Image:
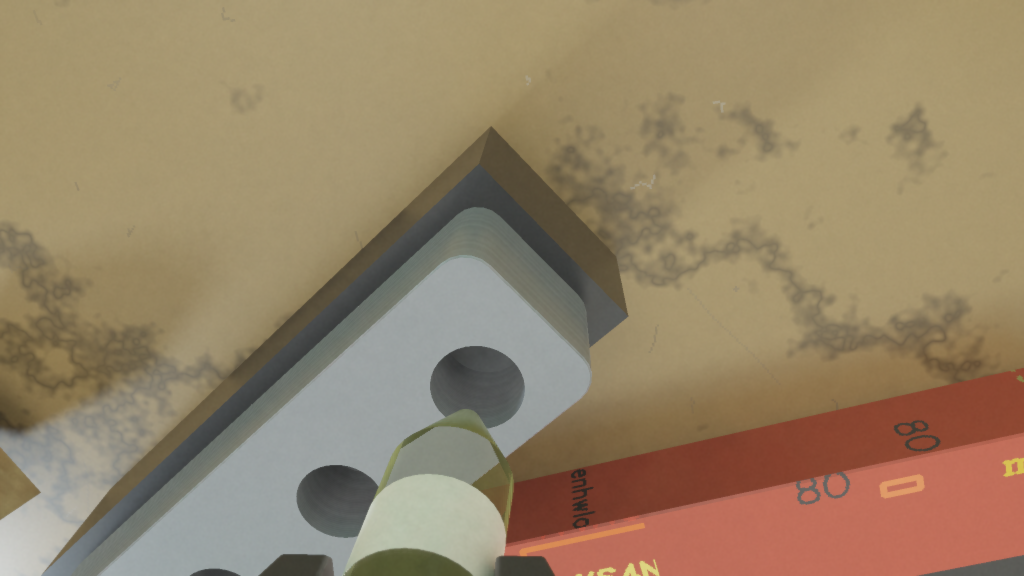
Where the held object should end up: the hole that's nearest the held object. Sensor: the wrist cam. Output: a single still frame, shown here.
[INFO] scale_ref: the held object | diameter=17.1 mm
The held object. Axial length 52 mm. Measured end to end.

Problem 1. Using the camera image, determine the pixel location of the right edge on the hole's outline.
(524,396)
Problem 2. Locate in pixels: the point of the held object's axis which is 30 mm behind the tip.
(429,555)
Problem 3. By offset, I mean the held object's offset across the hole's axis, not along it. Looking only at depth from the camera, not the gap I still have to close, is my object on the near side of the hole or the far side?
It's on the near side.
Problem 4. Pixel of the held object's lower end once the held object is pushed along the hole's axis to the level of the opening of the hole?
(483,325)
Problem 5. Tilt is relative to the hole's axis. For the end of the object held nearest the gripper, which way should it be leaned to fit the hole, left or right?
right
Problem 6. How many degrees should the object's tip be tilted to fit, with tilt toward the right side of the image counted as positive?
-3°
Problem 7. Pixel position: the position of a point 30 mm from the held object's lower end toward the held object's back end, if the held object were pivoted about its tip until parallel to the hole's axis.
(442,558)
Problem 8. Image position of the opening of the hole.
(477,388)
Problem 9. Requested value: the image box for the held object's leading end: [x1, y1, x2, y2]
[452, 408, 480, 433]
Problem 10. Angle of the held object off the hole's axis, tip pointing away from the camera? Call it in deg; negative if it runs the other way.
0
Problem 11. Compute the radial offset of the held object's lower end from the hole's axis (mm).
13.5 mm
